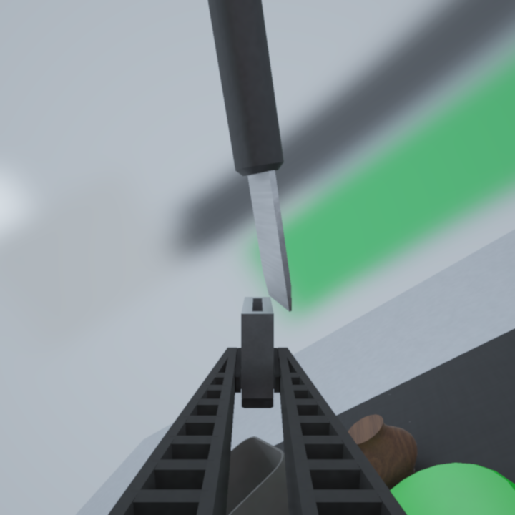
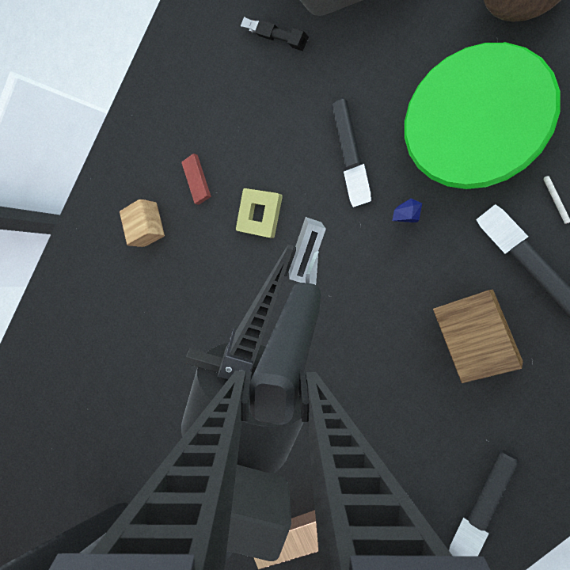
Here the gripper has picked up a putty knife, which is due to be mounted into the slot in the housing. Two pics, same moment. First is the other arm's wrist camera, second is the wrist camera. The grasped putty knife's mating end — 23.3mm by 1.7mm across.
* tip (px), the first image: [279, 302]
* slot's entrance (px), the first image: [257, 304]
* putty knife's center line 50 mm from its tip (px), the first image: [254, 139]
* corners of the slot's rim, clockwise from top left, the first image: [252, 298], [262, 298], [262, 311], [252, 311]
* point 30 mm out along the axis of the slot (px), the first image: [257, 213]
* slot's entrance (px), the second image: [307, 254]
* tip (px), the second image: [316, 269]
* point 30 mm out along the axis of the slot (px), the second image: [311, 268]
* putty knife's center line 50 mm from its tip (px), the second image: [303, 307]
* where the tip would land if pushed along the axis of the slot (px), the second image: [316, 269]
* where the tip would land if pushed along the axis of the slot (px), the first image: [279, 307]
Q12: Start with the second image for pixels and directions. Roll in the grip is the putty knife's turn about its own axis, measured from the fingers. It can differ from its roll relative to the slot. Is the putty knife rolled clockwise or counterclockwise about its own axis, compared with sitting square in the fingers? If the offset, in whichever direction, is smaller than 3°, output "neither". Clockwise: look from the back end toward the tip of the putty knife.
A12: neither
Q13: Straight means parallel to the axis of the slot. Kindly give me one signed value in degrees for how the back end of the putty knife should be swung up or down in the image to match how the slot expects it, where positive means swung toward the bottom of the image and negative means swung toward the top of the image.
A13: -5°
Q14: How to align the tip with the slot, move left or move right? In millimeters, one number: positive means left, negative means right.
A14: 4.7
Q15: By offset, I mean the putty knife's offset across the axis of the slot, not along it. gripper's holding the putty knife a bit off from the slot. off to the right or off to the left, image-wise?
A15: to the right
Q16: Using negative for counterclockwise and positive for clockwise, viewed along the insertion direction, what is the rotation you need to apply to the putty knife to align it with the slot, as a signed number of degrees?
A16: +15°
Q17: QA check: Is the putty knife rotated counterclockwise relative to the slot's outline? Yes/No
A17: Yes
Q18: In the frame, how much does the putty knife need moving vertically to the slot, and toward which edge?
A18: 7.9 mm, toward the top edge
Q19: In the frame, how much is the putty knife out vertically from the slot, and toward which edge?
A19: 7.9 mm, toward the bottom edge
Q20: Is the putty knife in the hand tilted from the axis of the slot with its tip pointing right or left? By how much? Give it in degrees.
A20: right, 11°
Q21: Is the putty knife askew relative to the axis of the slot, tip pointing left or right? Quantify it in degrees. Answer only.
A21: right, 11°
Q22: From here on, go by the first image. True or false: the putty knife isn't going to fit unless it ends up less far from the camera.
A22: False
